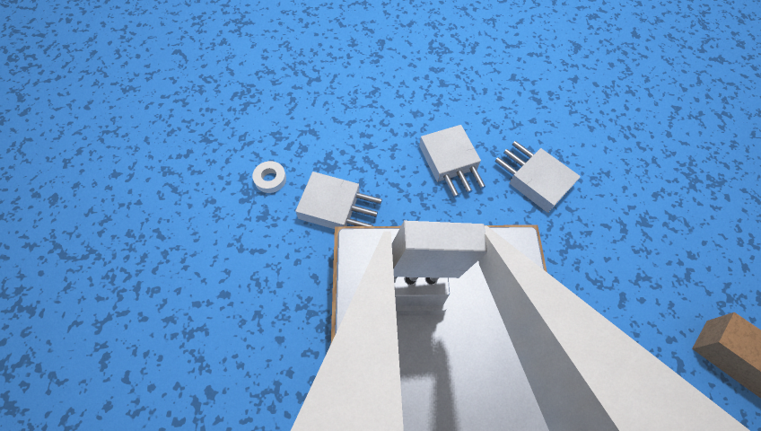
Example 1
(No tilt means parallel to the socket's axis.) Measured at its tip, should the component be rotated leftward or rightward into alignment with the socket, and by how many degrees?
Rightward, 9°

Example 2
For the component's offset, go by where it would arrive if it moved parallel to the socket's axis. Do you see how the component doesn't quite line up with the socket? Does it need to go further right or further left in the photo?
It needs to go further left.
